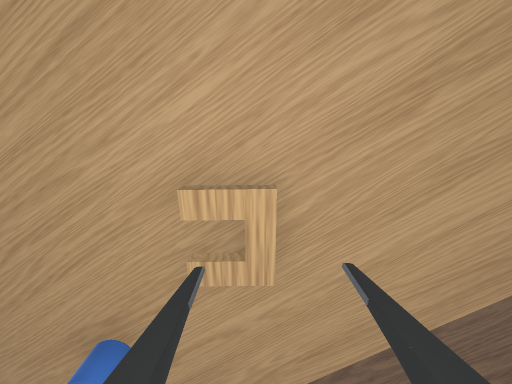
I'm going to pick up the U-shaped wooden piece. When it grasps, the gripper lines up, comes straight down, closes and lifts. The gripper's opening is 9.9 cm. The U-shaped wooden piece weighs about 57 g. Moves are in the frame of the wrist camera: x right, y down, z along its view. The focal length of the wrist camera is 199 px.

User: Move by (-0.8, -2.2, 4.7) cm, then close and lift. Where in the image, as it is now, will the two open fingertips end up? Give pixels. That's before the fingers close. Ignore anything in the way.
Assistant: (209, 227) and (312, 224)

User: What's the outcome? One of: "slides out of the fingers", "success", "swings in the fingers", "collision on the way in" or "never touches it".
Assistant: success
